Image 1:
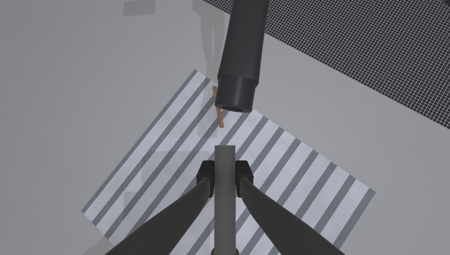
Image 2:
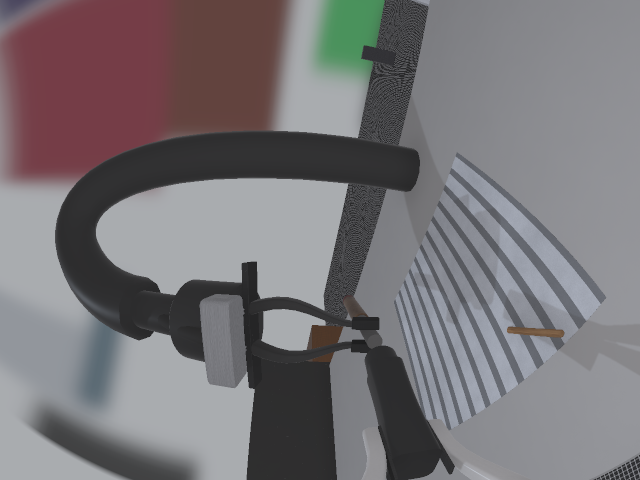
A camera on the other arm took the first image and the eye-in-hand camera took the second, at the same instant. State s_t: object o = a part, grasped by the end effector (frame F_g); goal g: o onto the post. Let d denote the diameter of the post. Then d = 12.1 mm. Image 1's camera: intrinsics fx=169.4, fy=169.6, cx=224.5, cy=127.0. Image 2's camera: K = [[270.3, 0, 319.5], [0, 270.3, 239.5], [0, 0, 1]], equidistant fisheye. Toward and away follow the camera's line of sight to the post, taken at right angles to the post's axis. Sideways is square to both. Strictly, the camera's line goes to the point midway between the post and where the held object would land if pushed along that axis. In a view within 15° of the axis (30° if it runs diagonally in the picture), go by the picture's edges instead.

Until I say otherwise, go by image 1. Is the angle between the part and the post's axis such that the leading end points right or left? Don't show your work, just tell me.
left

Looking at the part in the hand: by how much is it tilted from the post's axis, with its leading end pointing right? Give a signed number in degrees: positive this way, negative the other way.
-10

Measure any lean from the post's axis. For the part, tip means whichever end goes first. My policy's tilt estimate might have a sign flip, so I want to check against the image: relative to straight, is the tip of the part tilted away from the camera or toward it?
The tip is tilted away from the camera.

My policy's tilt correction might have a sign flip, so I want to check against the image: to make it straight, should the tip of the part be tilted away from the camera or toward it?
The tip should be tilted toward the camera.

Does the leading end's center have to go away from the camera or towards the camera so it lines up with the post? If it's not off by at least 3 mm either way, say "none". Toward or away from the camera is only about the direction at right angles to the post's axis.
none

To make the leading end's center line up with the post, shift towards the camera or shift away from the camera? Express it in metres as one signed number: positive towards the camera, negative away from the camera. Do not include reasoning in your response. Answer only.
-0.0004
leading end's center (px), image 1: (232, 108)
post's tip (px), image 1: (225, 145)
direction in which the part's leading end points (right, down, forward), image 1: [-0.17, 0.98, -0.04]
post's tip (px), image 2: (374, 341)
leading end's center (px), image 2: (380, 358)
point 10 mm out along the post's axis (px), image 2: (377, 346)
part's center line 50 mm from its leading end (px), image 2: (396, 408)
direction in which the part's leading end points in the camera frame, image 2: [0.02, -0.15, 0.99]
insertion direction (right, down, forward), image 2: [-0.03, 0.01, 1.00]
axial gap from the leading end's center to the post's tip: 0.0216 m
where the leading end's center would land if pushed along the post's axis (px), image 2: (373, 347)
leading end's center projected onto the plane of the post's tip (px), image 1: (232, 145)

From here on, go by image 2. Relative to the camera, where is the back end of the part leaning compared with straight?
Away from the camera
